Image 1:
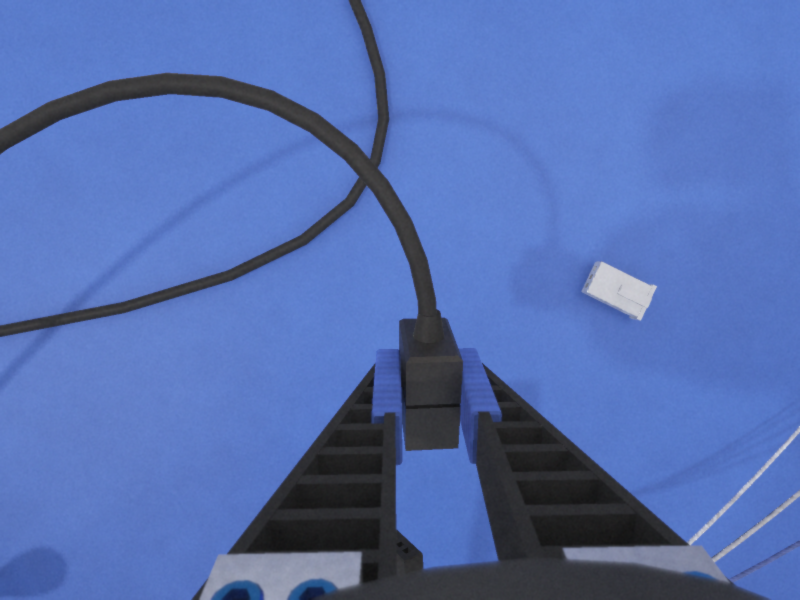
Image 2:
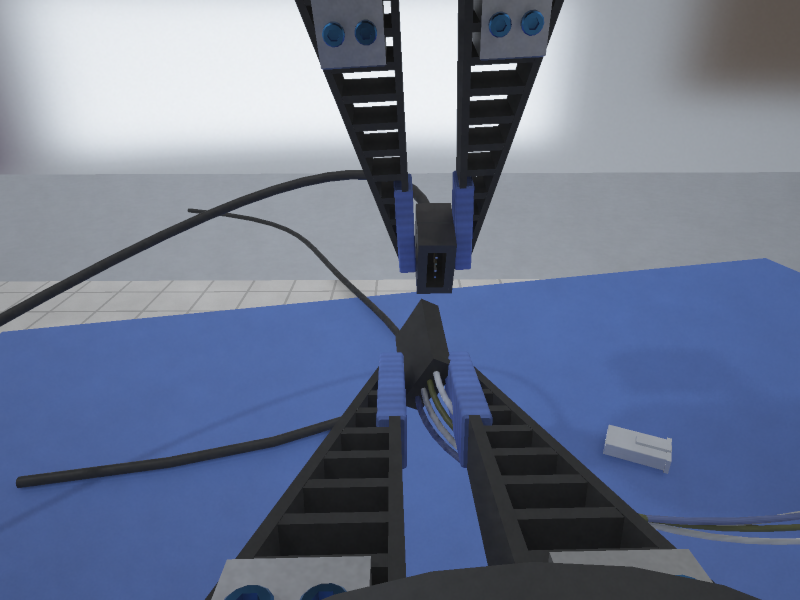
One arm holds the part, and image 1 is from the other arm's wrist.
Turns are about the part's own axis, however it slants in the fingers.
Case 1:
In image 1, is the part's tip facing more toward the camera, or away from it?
toward

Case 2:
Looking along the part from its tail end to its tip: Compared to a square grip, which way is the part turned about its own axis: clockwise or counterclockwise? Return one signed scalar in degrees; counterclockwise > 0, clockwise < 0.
-29
